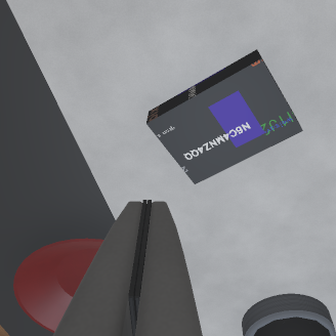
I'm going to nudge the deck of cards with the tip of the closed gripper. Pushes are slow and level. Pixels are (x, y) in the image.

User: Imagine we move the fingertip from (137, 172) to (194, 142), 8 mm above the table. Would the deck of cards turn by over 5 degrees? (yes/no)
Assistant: no
